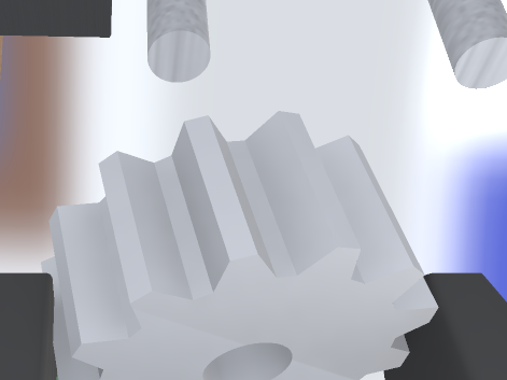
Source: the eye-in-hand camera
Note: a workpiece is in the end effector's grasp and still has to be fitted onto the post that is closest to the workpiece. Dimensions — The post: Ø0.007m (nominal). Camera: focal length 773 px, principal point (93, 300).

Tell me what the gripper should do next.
Swing the workpiece's rear end 11° left, pivoting on its leading end. Move the workpiece 2 mm left. Then push it straight on.
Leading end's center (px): (207, 241)
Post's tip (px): (178, 57)
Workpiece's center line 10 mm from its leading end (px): (236, 332)
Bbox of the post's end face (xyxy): [147, 30, 210, 82]
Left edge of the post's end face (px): (147, 60)
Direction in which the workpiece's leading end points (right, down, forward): [-0.16, -0.81, 0.56]
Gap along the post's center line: 27 mm
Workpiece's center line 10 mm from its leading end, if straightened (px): (213, 333)
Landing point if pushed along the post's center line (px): (195, 52)
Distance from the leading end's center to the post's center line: 2 mm
